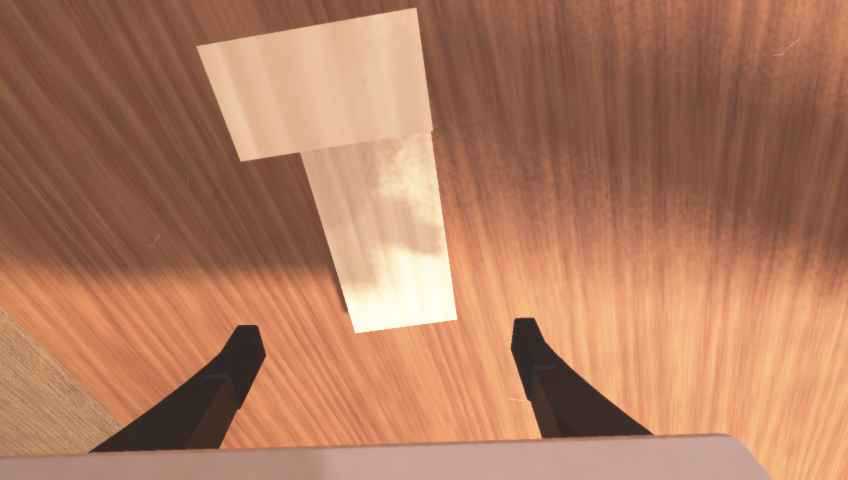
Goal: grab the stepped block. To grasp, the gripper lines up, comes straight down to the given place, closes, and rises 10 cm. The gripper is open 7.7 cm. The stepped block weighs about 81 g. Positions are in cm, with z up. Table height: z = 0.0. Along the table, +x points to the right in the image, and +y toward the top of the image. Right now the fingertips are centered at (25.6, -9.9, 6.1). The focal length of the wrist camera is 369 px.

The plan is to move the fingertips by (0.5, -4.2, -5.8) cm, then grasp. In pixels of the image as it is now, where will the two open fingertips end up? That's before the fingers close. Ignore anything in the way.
(332, 324) and (485, 320)

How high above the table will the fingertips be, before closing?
0.3 cm

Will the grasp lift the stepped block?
No.

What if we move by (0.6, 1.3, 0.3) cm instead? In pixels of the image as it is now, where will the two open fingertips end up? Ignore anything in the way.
(270, 312) and (540, 305)

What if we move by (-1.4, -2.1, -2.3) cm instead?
(258, 342) and (456, 336)
